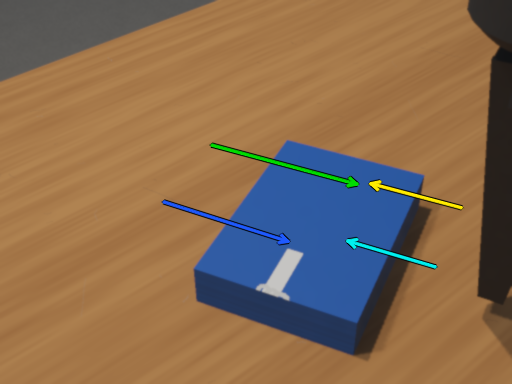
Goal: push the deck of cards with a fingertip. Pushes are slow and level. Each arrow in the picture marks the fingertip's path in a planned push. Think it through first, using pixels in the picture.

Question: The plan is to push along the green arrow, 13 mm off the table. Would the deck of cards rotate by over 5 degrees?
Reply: Center of mass: (316, 235)
Path: (212, 145) to (356, 184)
Looking along the push, its line passes 33 mm left of the center of mass.
Pushing on the left turns it clockwise.
Answer: Yes.
